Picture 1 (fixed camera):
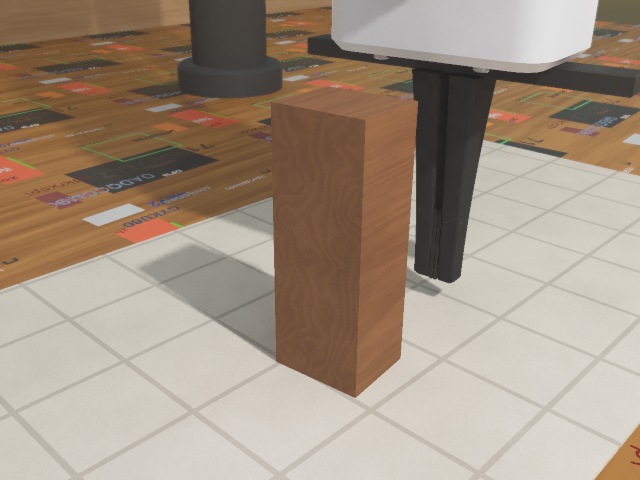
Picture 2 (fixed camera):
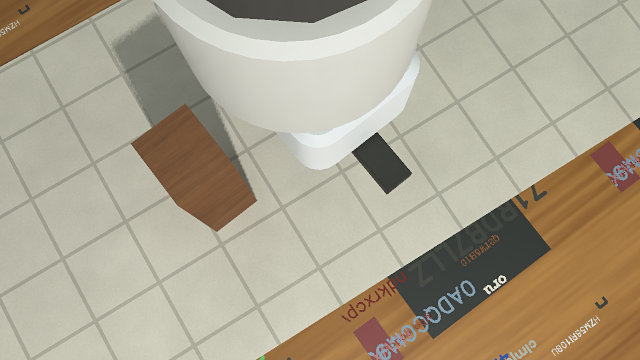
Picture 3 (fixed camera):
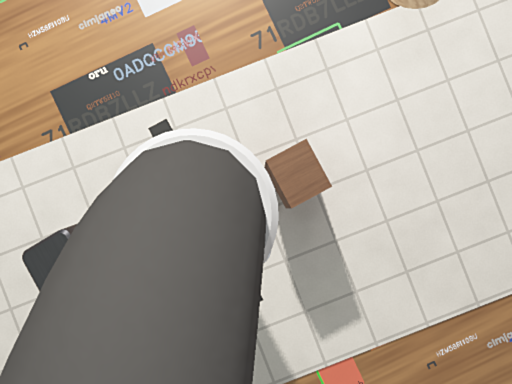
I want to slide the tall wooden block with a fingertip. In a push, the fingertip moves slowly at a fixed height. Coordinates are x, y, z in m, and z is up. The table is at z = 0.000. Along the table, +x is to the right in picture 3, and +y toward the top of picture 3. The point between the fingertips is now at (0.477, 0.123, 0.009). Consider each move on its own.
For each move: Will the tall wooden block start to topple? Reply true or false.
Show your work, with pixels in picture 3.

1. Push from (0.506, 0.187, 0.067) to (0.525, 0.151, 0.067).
Center of mass: (295, 176)
Path: (258, 102) to (292, 166)
The push is 0.067 m up, and the edge of the base is 0.015 m past the center of mass.
Tipping takes table friction over about 0.2, and most tables have more.
Answer: true

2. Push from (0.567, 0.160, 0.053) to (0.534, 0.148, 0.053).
Center of mass: (295, 176)
Path: (362, 152) to (306, 172)
The push is 0.053 m up, and the edge of the base is 0.013 m past the center of mass.
Tipping takes table friction over about 0.2, and most tables have more.
Answer: true
